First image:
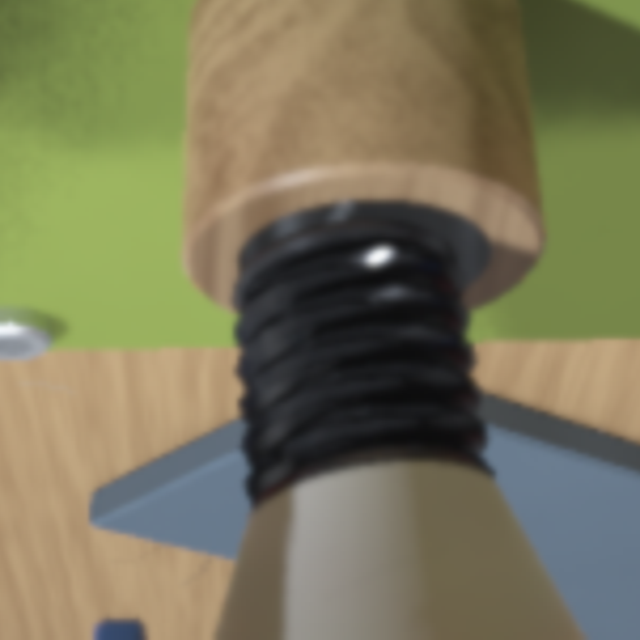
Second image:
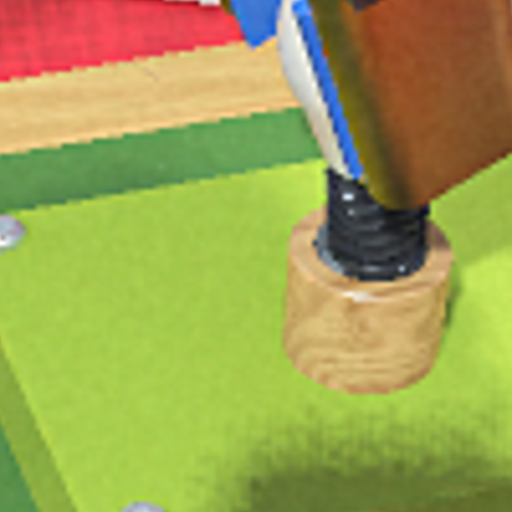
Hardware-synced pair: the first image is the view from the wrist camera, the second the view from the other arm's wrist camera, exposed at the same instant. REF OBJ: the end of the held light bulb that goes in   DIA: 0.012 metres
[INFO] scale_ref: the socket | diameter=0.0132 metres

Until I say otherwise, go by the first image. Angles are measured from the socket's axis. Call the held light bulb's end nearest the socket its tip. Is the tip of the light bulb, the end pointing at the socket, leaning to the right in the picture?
No
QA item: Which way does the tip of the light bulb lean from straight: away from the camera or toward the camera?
The tip leans 2° away from the camera.
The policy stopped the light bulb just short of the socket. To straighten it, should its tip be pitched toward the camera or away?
Its tip should be pitched toward the camera.
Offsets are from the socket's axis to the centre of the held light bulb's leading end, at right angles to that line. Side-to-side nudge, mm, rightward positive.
1 mm
